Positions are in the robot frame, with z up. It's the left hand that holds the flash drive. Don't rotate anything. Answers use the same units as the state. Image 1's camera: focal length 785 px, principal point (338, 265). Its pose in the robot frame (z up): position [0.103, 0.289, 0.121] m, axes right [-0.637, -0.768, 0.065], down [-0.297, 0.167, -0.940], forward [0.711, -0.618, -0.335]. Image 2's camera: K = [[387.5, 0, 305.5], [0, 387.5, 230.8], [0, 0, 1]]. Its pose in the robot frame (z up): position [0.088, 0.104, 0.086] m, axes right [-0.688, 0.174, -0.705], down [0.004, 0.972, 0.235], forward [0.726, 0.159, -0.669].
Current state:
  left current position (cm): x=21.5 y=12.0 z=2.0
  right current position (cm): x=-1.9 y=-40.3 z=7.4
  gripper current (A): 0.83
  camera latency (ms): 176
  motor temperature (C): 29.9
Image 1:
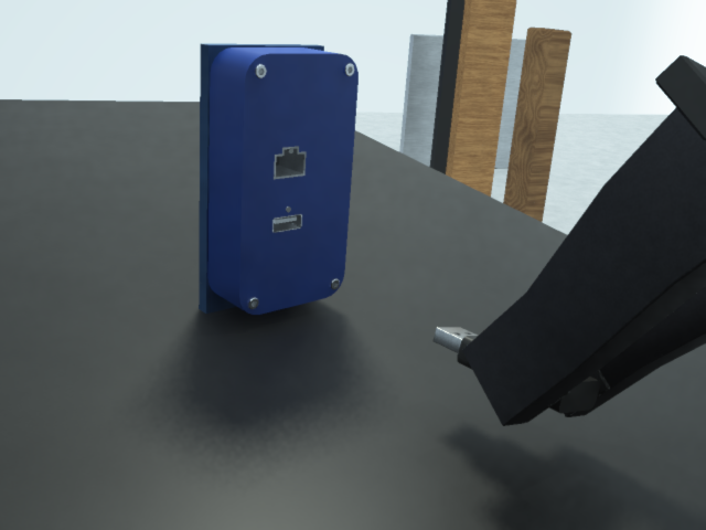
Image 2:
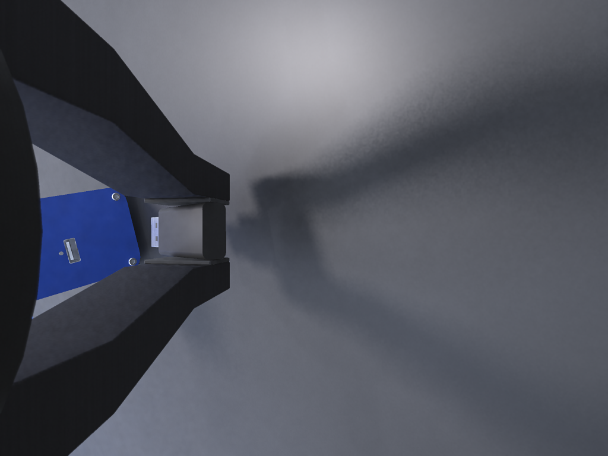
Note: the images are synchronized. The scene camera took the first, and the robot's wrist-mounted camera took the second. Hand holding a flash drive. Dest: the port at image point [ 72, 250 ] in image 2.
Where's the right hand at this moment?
x=-1.9 y=-40.3 z=7.4

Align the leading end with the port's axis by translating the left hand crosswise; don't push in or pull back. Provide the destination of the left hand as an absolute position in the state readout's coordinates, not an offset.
x=21.5 y=12.6 z=3.6
